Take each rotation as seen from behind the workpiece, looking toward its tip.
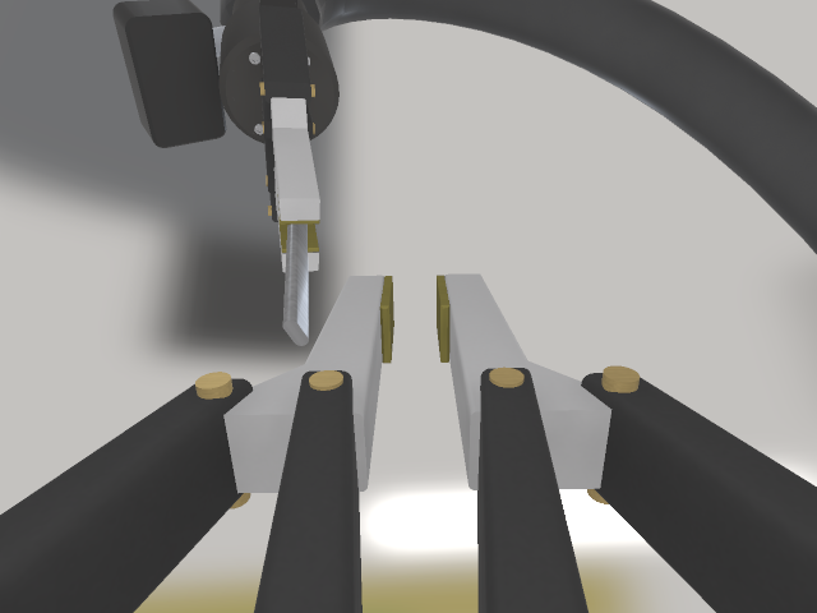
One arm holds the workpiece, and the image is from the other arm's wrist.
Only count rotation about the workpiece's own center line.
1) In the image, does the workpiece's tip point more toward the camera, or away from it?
toward
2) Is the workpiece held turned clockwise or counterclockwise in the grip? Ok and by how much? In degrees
clockwise, 27°
